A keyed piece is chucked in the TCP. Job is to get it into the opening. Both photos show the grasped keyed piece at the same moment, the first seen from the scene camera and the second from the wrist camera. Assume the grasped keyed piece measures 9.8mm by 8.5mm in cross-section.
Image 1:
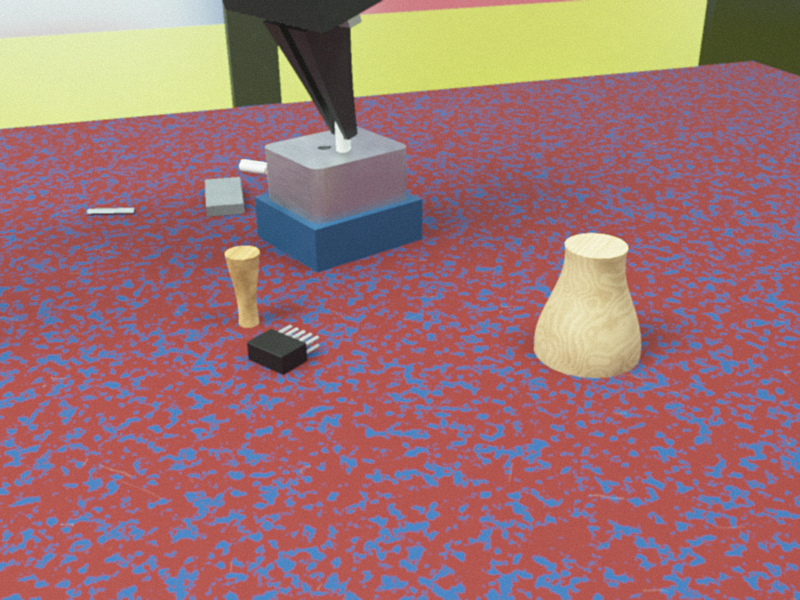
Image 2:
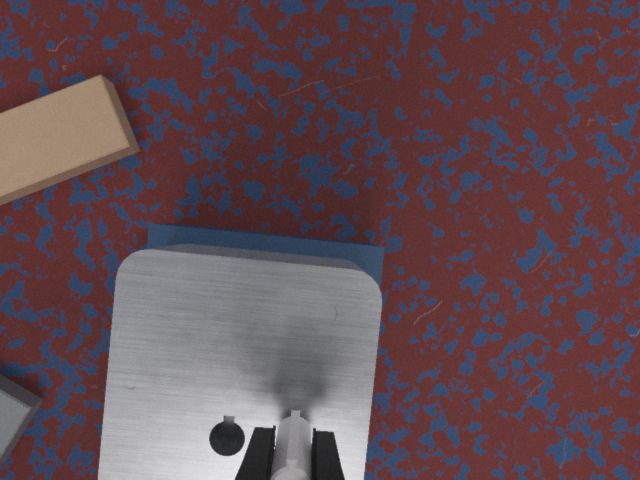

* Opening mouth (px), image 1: [324, 147]
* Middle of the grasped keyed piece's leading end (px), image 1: [343, 150]
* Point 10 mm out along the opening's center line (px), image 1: [323, 133]
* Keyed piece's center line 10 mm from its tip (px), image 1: [342, 136]
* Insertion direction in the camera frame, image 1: [0.01, 0.89, 0.45]
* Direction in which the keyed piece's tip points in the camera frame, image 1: [0.02, 0.89, 0.46]
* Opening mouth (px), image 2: [227, 438]
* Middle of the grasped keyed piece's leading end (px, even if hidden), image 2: [294, 431]
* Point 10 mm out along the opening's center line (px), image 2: [219, 458]
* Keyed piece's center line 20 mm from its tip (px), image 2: [291, 474]
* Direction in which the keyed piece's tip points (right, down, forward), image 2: [-0.02, -0.04, 1.00]
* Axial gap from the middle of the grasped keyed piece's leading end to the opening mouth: 1.1 mm
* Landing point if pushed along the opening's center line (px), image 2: [294, 429]
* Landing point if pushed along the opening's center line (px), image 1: [343, 152]
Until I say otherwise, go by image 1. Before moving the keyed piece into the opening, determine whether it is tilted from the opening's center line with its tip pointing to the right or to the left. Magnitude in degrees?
Right, 1°
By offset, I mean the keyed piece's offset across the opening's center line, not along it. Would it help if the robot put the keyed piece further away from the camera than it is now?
Yes
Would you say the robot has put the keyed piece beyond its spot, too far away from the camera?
No
